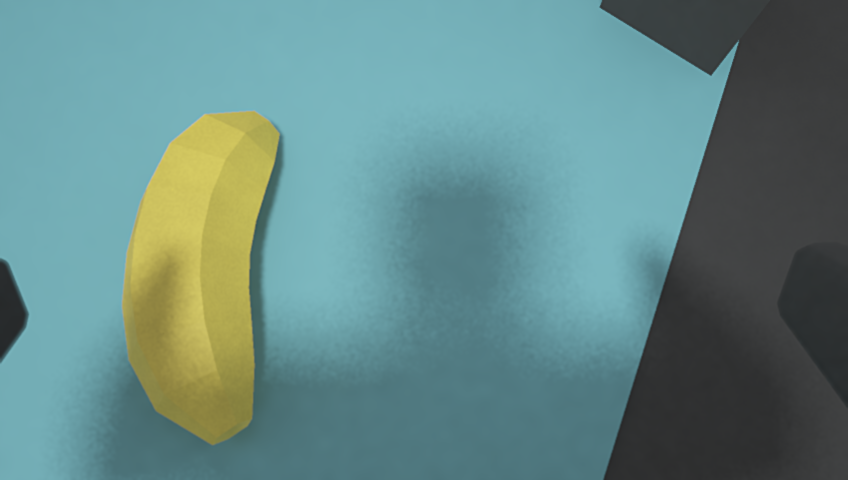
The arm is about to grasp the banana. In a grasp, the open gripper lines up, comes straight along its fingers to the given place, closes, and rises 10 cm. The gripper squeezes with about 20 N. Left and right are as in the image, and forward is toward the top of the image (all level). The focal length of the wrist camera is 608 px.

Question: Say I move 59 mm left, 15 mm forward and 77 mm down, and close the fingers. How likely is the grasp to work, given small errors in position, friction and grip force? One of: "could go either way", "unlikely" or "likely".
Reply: likely
